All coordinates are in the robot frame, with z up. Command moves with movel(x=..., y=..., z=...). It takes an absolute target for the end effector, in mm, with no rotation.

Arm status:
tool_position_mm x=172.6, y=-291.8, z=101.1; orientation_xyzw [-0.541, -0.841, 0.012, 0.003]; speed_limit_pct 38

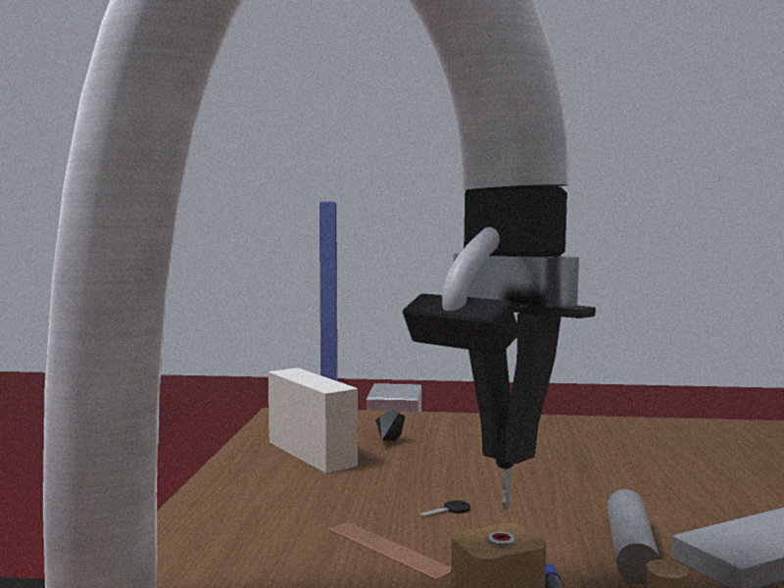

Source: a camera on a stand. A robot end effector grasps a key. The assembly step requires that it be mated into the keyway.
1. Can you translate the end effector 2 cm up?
movel(x=172.6, y=-291.8, z=121.1)
